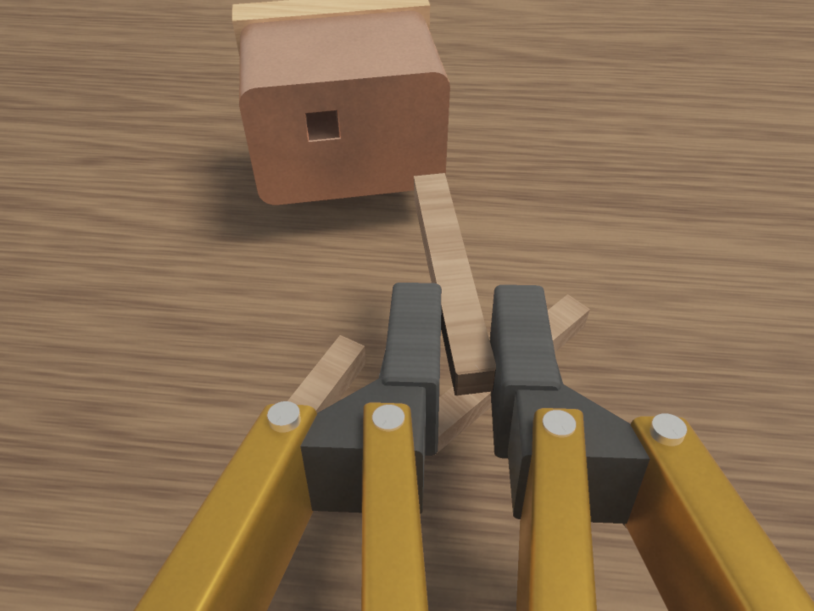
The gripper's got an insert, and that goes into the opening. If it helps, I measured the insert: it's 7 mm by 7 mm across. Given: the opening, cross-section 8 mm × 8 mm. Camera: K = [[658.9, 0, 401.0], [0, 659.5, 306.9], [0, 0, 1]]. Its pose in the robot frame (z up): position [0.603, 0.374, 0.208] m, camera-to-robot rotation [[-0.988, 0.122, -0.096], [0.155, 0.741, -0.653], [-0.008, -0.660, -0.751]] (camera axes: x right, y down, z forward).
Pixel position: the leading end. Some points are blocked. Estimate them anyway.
x=429, y=186
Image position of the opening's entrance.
x=323, y=126
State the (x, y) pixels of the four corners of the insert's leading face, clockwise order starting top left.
x=413, y=175, x=444, y=172, x=444, y=196, x=414, y=199
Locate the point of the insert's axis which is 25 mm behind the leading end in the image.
x=447, y=262
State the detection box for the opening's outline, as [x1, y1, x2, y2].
[305, 110, 339, 141]
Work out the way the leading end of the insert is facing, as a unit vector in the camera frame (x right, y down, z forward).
[-0.12, -0.74, 0.66]
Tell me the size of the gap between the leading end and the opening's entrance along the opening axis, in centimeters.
2.80 cm
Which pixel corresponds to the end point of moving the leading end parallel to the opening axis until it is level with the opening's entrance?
x=409, y=118
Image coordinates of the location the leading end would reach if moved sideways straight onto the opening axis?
x=332, y=195
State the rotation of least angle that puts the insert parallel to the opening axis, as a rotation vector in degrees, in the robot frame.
[0, 0, 2]
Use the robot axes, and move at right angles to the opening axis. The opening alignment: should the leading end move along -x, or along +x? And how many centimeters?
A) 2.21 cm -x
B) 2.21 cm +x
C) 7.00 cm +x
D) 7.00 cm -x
B
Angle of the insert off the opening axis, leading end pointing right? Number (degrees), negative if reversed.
2
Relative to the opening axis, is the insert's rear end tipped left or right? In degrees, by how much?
Left, 2 degrees
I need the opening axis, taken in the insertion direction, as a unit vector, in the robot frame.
[0.00, -1.00, 0.00]
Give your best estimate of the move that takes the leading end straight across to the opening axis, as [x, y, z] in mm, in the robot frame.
[22.1, 0.0, 0.2]
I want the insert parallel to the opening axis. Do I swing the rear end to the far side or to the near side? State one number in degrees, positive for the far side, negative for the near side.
0
